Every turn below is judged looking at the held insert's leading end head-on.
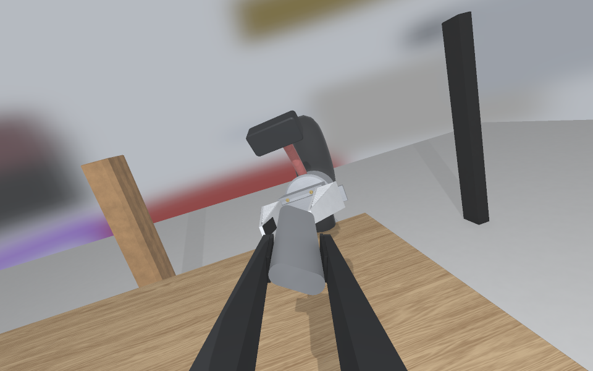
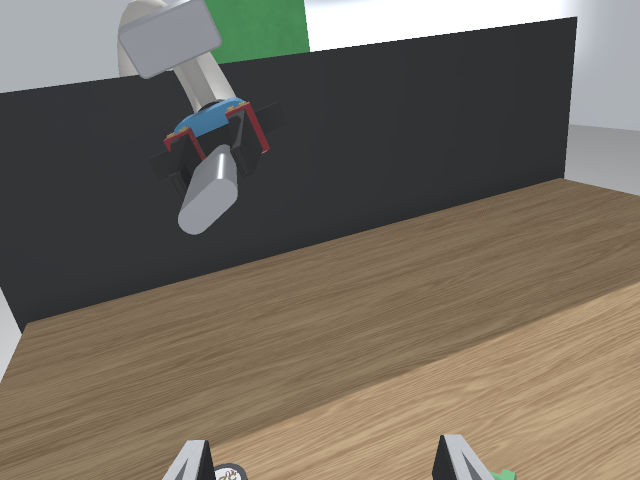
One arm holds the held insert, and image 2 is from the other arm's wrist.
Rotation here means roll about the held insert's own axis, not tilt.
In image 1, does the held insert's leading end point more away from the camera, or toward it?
Away

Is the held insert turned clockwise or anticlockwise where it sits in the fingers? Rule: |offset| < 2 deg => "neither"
Anticlockwise
